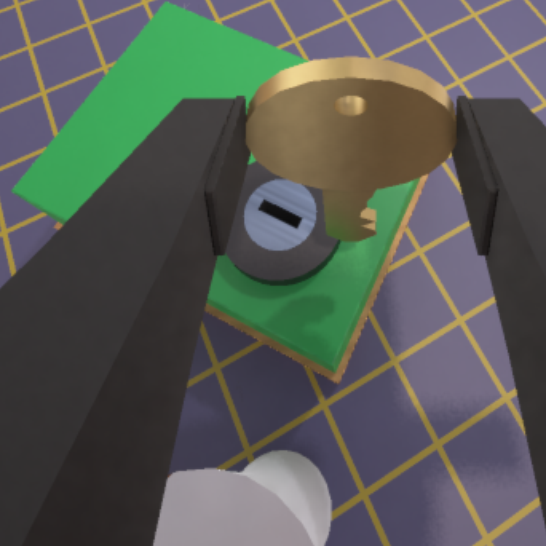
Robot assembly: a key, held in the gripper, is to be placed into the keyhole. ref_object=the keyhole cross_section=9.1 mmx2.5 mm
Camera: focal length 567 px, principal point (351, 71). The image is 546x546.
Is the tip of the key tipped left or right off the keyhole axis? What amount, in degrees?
left, 1 degree

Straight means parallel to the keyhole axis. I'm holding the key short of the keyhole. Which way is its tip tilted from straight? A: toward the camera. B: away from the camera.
A

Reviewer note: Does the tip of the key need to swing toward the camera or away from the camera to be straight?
The tip needs to swing 8° away from the camera.

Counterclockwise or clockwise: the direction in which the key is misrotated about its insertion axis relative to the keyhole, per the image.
counterclockwise

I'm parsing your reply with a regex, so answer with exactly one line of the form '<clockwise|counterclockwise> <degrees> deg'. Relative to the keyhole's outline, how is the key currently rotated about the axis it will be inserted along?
counterclockwise 26 deg

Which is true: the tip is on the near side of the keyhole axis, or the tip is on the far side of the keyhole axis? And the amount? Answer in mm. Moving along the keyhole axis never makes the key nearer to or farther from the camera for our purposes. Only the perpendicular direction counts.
near side, 10.5 mm

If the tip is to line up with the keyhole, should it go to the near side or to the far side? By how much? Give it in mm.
far side, 10.5 mm

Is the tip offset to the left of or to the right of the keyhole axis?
right

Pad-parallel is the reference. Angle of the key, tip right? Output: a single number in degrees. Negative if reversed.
0
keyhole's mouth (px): (280, 213)
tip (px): (351, 236)
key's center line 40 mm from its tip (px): (351, 104)
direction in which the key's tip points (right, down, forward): [0.00, 0.62, 0.78]
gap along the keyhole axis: 12.1 mm
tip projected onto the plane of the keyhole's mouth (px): (351, 252)
